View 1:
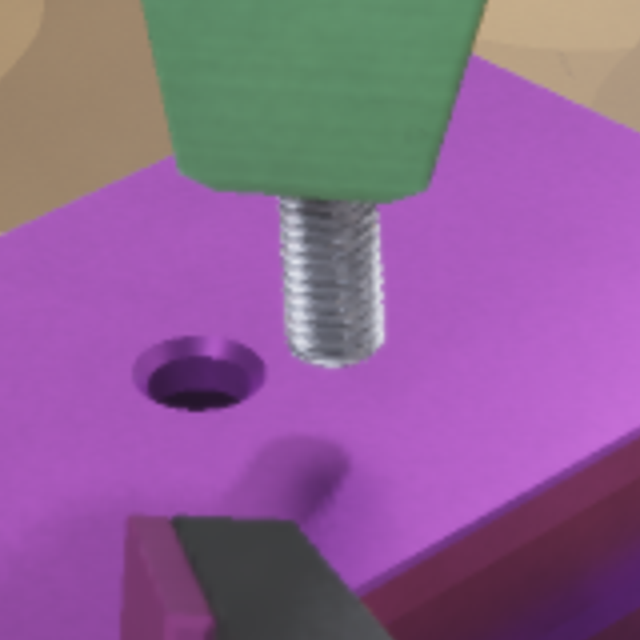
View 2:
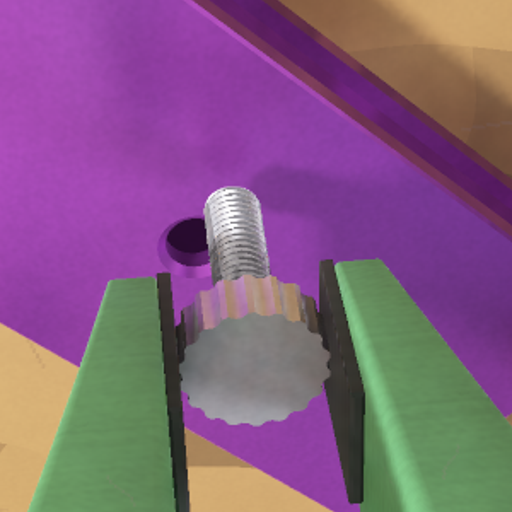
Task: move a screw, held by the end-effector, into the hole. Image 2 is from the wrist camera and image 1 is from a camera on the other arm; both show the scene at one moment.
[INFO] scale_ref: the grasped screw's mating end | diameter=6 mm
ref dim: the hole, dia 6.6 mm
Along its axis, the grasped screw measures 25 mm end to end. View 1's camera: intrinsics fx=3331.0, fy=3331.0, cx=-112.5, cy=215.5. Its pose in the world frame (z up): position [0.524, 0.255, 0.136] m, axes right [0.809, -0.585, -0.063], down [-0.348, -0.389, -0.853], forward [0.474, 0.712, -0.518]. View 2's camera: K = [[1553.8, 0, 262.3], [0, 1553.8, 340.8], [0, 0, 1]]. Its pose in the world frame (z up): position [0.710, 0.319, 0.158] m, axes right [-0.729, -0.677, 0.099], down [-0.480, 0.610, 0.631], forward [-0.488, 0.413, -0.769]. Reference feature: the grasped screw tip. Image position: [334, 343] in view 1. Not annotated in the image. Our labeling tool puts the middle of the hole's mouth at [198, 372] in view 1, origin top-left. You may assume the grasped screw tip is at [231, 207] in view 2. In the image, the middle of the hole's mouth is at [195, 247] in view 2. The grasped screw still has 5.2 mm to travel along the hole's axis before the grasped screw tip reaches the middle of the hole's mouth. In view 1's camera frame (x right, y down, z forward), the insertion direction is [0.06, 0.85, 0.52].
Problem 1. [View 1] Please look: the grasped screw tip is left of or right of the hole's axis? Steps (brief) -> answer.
Leading end at [334, 343], hole at [198, 372]
Gap along the axis ≈ 5.2 mm
Pushed straight in, it lands at [334, 414]
Its miss has a component of 134.9 px right
Scale that way ≈ 16.12 px/mm
Offset = 134.9 / 16.12 = 8.4 mm
So: right
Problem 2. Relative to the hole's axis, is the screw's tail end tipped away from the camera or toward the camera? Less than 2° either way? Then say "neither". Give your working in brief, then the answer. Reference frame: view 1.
Leading end at [334, 343]
10 mm back along its center line: [328, 202]
If it were straight, that would be at [335, 203]
The difference has a component of 0.4 px away from the camera
At about 8.75 px/mm, that's 0.4 / 8.75 = 0.0 mm
Its tail end leans asin(0.0 / 10) = 0° that way
So: neither
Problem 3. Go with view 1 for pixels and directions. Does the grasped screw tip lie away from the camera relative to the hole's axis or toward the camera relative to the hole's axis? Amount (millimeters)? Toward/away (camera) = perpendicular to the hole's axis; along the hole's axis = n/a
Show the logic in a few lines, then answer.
View 1: leading end at [334, 343], hole at [198, 372]
View 2: leading end at [231, 207], hole at [195, 247]
Let g be the gap along the axis, d the offset away from view 1's camera, and s the offset to the right in view 1
s ≈ 8.4 mm
In view 1 it looks 1.7 mm out along the axis: 0.83 g + 0.56 d - 0.01 s = 1.7
In view 2 it looks 4.2 mm across the axis (right is positive): -1.0 d - 0.04 s = 4.2
Solving: g = 5.2 mm, d = -4.5 mm
So: toward, 4.5 mm
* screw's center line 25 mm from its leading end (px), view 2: [254, 368]
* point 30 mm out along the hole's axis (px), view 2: [216, 430]
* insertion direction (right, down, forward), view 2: [-0.10, -0.63, 0.77]
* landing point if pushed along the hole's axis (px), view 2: [227, 179]
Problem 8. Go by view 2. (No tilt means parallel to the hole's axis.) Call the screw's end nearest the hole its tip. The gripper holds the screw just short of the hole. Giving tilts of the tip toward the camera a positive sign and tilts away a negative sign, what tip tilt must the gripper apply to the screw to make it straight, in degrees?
-2°
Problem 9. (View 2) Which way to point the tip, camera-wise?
Away from the camera.
